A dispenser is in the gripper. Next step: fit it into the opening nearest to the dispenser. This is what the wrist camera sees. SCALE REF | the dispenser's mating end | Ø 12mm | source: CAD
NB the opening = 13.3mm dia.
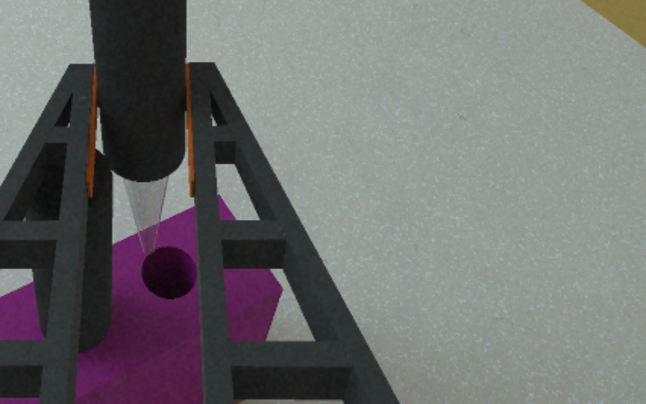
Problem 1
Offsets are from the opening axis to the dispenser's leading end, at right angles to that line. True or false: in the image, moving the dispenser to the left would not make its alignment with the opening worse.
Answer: False
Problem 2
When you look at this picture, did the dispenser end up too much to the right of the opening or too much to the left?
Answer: left
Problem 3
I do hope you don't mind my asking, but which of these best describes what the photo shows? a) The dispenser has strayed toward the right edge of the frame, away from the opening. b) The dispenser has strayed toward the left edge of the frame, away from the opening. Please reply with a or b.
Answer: b
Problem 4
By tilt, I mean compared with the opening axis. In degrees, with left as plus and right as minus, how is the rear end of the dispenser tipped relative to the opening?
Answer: +4°
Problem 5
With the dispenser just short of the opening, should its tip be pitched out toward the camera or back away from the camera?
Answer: Back away from the camera
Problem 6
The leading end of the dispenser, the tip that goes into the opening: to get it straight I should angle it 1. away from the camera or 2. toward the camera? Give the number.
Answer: 1
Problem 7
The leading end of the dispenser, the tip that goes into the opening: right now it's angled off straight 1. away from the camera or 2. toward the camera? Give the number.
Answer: 2
